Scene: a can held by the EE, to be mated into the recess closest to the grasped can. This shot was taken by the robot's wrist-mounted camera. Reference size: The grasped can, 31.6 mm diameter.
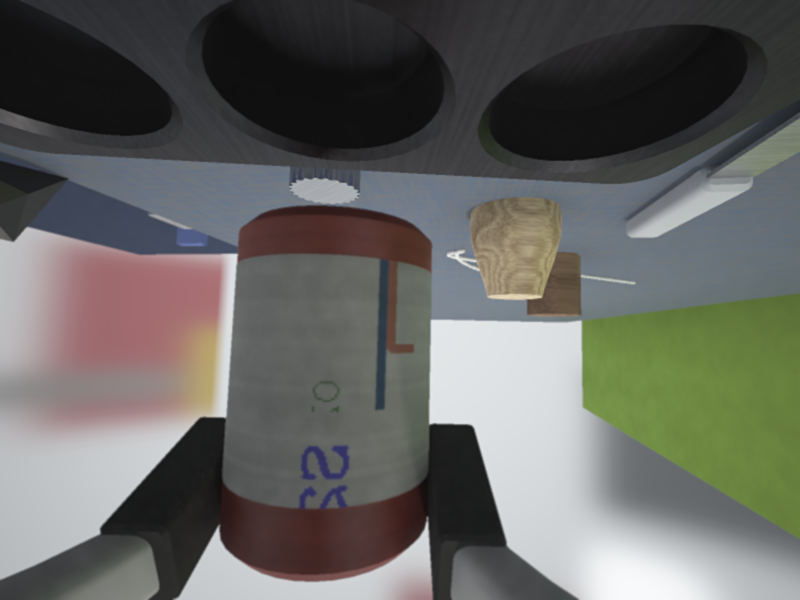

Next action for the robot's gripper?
It's lined up and straight, so push it straight in.
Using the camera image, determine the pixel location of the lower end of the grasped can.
[339, 232]
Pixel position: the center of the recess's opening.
[329, 104]
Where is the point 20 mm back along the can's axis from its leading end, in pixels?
[334, 350]
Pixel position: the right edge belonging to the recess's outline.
[438, 119]
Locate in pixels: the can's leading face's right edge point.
[418, 238]
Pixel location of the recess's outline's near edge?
[330, 9]
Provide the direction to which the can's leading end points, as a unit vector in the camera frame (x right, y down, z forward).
[0.03, -1.00, 0.09]
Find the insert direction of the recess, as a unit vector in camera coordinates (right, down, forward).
[0.03, -1.00, 0.09]
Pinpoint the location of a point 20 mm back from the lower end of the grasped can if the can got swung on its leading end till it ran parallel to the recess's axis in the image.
[334, 350]
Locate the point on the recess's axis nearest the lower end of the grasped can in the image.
[323, 232]
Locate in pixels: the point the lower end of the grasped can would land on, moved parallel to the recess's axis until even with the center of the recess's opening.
[345, 104]
